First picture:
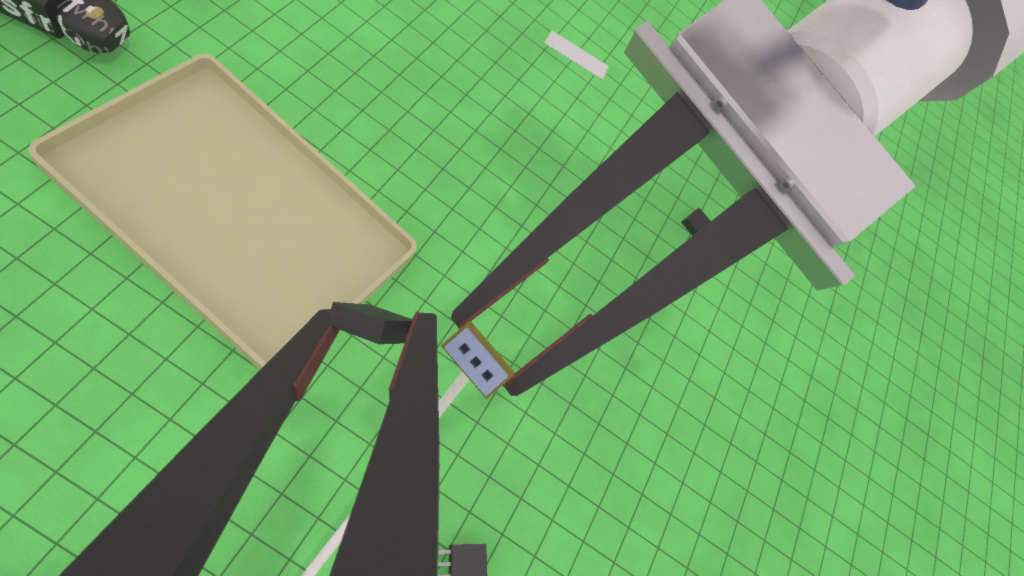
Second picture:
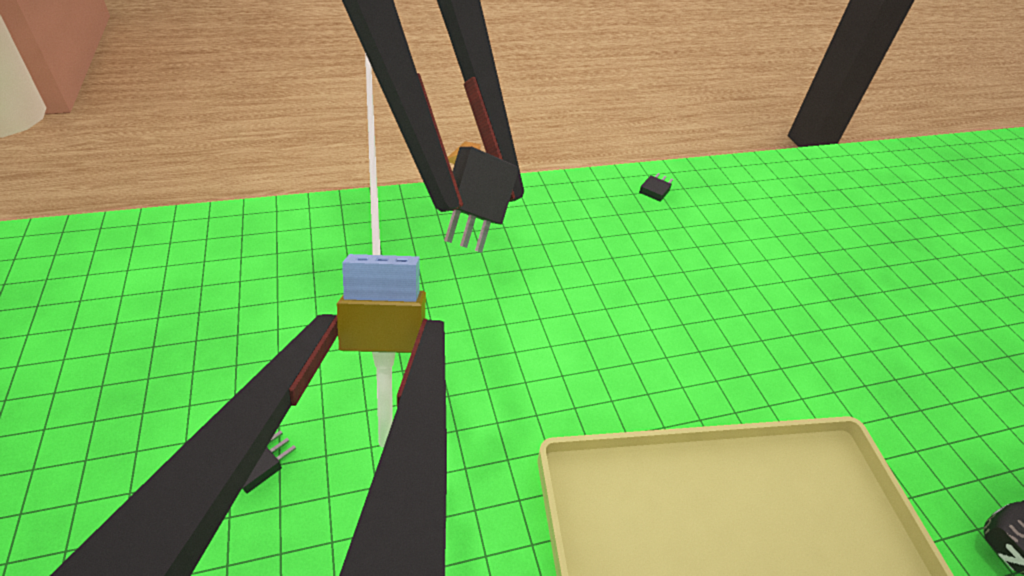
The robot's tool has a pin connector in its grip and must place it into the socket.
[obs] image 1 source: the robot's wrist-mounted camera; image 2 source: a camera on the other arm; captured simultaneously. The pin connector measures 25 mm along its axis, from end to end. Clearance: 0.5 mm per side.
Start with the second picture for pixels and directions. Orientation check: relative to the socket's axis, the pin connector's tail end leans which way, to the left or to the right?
Right
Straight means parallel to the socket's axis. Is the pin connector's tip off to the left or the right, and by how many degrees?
The left, 16°
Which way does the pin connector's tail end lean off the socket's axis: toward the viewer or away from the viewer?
Away
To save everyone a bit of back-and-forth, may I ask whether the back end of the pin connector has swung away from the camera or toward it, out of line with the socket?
Away
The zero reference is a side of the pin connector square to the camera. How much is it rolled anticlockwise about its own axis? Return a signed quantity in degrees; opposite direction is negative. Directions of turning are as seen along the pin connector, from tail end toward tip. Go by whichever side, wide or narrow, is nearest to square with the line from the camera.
+32
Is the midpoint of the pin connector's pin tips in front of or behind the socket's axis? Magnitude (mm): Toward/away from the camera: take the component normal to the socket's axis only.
Behind, 4.9 mm
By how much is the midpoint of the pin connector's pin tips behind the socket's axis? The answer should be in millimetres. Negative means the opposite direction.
+4.9
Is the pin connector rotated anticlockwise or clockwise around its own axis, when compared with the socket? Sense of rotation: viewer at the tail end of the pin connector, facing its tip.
Anticlockwise
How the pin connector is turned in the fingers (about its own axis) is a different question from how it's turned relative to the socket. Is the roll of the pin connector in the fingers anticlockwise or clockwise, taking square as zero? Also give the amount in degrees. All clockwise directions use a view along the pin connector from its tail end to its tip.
Clockwise, 15 degrees
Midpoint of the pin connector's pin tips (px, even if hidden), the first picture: (408, 323)
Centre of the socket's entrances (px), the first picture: (475, 362)
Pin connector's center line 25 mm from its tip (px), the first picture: (355, 322)
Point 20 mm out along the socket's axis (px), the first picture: (471, 367)
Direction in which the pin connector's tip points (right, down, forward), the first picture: [0.37, 0.07, 0.93]
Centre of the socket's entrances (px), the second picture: (382, 259)
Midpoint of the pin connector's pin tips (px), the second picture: (463, 247)
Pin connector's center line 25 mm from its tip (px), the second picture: (489, 158)
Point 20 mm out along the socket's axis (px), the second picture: (380, 182)
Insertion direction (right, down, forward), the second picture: [-0.04, 0.95, 0.30]
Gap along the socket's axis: 2.3 mm
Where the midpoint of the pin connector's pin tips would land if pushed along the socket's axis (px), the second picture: (463, 255)
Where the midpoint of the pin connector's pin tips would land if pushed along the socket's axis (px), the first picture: (409, 323)
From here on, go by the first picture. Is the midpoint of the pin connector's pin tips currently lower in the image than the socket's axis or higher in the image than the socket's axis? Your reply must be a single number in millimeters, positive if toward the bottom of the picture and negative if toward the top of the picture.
-11.0
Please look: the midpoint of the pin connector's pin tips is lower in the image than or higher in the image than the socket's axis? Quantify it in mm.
Higher, 11.0 mm
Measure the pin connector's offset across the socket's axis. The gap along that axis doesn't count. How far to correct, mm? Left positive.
-19.0 mm
